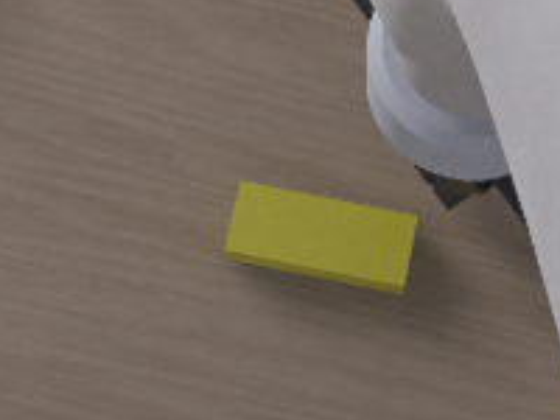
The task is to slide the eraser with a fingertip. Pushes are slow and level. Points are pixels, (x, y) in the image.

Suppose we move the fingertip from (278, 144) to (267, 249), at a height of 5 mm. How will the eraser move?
It slides, and turns counterclockwise by about 45° (seen from above).
